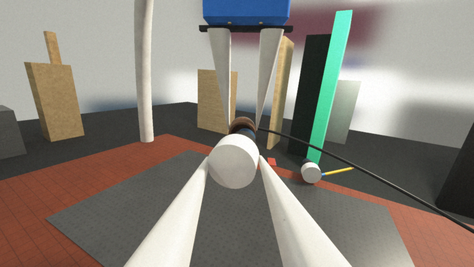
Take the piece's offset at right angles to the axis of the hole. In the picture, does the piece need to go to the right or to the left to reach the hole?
It needs to go to the left.
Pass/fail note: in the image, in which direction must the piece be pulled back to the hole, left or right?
Left
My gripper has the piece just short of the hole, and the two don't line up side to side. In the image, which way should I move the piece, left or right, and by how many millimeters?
Left, 5.2 mm
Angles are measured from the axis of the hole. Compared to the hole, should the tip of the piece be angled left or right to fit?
Left.
